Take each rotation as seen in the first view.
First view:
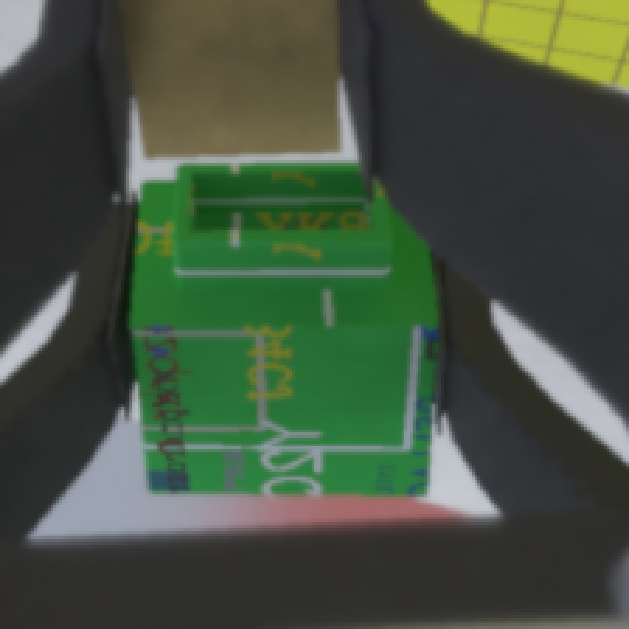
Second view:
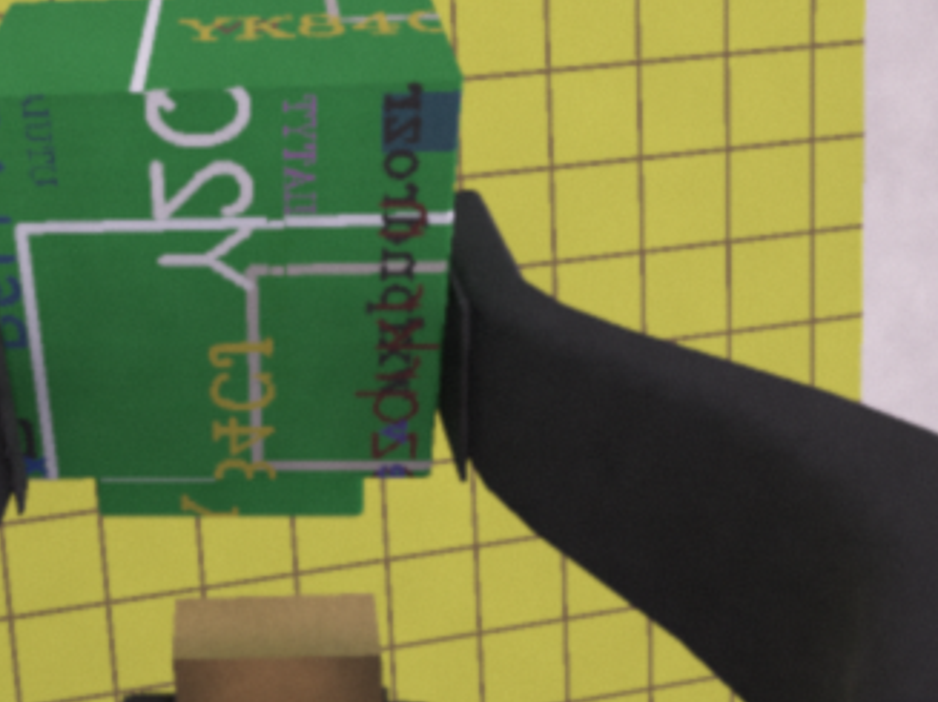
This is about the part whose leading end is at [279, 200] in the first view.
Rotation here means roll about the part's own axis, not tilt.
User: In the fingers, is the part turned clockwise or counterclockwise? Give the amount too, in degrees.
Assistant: 4° counterclockwise
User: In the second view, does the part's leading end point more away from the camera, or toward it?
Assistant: away
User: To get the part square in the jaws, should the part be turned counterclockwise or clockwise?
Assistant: clockwise
